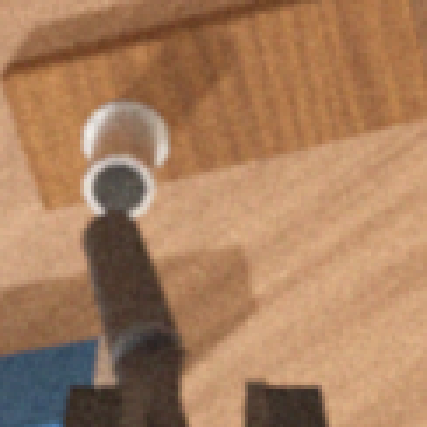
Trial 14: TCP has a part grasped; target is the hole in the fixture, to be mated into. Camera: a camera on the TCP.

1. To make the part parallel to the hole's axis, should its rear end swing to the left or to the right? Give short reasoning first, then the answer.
Leading end at (111, 235)
30 mm back along its center line: (142, 335)
If it were straight, that would be at (94, 348)
The difference has a component of 45.2 px to the right
At about 7.56 px/mm, that's 45.2 / 7.56 = 6.0 mm
Its rear end leans asin(6.0 / 30) = 12° that way, so its leading end points to the left
So: Left
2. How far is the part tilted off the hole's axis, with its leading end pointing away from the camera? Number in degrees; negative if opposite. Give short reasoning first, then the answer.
Leading end at (111, 235)
30 mm back along its center line: (142, 335)
If it were straight, that would be at (94, 348)
The difference has a component of 15.6 px nearer to the camera
At about 6.56 px/mm, that's 15.6 / 6.56 = 2.4 mm
Its rear end leans asin(2.4 / 30) = 5° that way, so its leading end points further from the camera
So: 5
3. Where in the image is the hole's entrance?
(119, 188)
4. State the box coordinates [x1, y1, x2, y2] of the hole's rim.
[90, 162, 147, 214]
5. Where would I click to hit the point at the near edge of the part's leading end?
(113, 213)
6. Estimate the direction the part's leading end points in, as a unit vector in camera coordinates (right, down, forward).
[-0.21, -0.22, 0.95]
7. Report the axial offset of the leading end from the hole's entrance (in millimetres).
15.4
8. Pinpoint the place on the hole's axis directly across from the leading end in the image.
(113, 232)
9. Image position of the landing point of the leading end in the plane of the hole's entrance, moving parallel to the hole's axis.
(117, 191)
